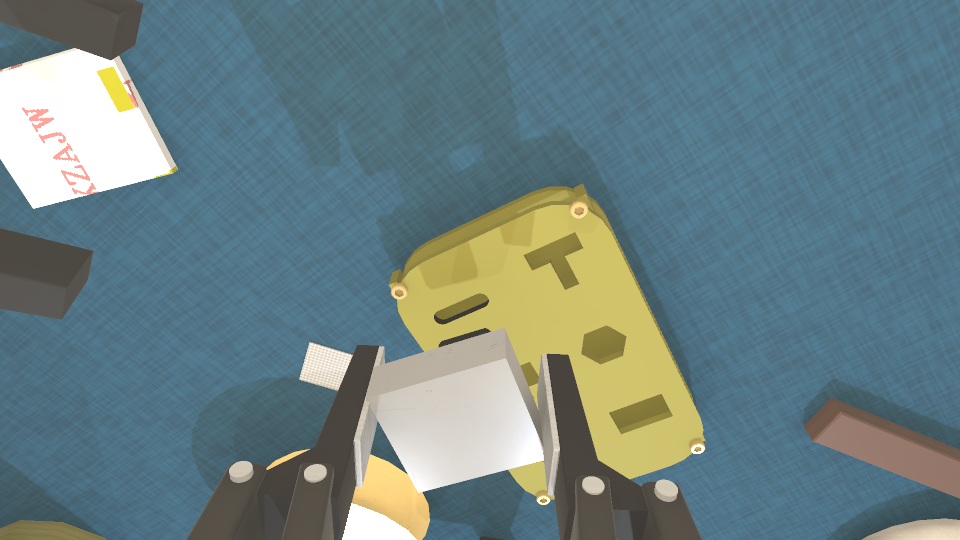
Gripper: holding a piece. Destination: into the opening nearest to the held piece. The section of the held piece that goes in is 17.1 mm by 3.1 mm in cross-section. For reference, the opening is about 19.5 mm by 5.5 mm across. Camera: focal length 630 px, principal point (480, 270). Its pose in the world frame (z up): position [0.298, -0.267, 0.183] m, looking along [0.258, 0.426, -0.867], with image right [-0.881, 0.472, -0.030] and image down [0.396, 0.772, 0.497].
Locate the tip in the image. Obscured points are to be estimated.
(464, 338)
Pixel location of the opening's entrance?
(461, 309)
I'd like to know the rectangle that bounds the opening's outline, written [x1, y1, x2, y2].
[434, 293, 488, 324]
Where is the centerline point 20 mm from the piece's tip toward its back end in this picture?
(462, 378)
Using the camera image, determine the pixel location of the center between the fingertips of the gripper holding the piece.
(462, 370)
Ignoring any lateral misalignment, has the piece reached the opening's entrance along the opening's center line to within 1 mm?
no
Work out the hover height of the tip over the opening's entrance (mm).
12.1 mm
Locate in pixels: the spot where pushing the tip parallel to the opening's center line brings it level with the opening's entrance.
(466, 316)
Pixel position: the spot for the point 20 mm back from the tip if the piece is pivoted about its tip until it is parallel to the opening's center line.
(461, 380)
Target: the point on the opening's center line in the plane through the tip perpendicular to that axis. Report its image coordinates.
(458, 331)
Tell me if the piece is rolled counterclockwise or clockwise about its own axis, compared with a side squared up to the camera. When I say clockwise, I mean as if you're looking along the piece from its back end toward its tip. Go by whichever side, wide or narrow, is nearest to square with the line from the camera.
counterclockwise
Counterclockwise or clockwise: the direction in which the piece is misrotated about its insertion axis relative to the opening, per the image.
clockwise
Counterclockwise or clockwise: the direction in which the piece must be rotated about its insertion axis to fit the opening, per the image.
counterclockwise
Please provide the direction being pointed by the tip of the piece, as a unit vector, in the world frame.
[0.04, 0.03, -1.00]
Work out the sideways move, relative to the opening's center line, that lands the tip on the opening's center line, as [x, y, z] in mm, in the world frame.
[0.3, -3.2, 0.0]
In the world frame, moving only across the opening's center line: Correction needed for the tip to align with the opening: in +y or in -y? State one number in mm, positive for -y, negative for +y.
3.2
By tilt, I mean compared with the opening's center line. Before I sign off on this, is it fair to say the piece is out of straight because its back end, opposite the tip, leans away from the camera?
No
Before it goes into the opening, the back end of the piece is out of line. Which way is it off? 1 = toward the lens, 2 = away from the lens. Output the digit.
1
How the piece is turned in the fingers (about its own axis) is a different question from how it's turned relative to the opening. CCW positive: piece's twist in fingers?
+23°
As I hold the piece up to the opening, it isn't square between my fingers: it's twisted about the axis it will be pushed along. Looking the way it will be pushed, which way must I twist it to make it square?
Clockwise
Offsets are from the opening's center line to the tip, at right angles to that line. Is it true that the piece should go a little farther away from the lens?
No
